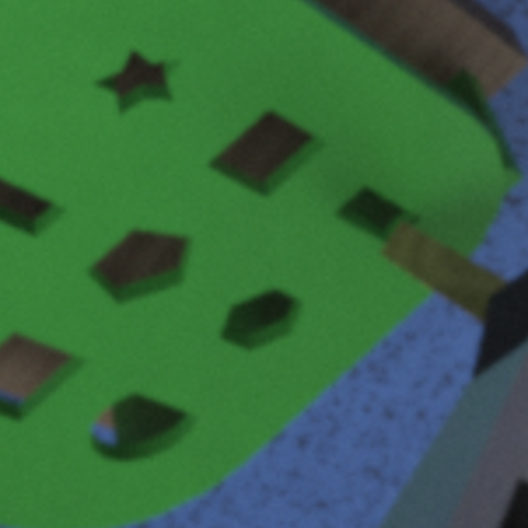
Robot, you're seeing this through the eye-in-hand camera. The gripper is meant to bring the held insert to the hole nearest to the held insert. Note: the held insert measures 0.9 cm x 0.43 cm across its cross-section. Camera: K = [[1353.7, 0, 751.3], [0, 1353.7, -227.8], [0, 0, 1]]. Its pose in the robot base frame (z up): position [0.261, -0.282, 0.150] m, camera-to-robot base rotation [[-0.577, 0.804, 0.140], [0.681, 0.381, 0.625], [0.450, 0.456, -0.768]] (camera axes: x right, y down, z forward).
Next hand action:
Swing the held insert's back end 12° to the left and 32° away from the viewer, pivoting on its leading end. Shift the held insert 3.0 mm to the left and 5.2 mm toward the viewer. Then guide it straight in.
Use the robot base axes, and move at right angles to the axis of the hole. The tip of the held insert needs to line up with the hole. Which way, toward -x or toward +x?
-x
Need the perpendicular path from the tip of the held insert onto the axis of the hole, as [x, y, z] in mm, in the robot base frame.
[-1.5, -5.8, 0.0]
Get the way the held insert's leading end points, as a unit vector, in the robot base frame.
[0.51, 0.22, -0.83]
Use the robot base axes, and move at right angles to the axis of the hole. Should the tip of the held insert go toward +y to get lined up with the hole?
no
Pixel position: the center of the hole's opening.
(377, 216)
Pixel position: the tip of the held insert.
(419, 257)
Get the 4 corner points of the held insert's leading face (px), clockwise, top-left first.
(401, 220), (458, 261), (436, 293), (379, 253)
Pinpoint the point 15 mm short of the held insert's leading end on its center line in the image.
(462, 283)
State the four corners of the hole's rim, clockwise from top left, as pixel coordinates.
(335, 214), (365, 187), (417, 218), (388, 244)
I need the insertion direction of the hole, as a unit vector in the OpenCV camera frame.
[-0.45, -0.46, 0.77]
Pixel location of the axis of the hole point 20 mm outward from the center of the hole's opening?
(421, 348)
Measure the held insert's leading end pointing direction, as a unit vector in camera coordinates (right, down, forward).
[-0.52, 0.11, 0.85]
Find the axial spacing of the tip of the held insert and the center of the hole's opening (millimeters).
3.9
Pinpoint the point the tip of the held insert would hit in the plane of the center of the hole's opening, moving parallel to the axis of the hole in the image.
(411, 234)
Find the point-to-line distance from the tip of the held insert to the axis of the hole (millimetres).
6.0
